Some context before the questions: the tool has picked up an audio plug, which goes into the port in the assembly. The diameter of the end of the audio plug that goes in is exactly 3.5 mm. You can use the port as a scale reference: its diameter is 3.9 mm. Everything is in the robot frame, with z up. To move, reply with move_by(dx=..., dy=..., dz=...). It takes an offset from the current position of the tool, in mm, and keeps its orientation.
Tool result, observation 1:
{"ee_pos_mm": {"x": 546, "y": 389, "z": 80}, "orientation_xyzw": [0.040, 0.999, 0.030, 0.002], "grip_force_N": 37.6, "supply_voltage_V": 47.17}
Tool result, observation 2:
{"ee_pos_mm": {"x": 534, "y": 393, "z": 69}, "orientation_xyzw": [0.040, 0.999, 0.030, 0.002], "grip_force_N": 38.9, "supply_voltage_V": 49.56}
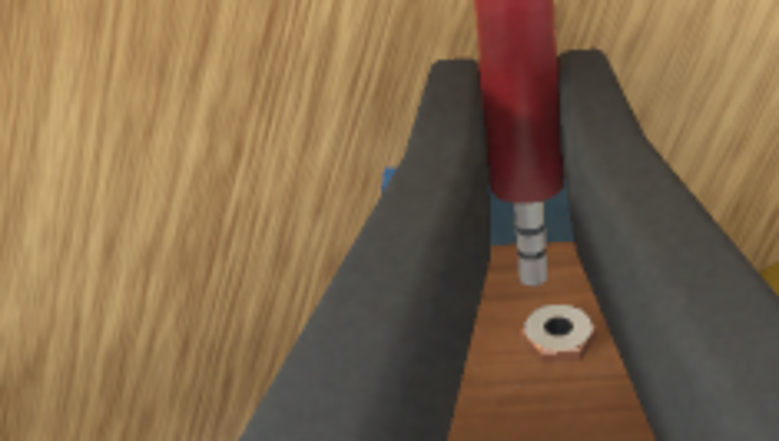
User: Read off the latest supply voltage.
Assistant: 49.56 V

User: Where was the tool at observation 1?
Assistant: {"x": 546, "y": 389, "z": 80}

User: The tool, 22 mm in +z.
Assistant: move_by(dx=0, dy=0, dz=22)
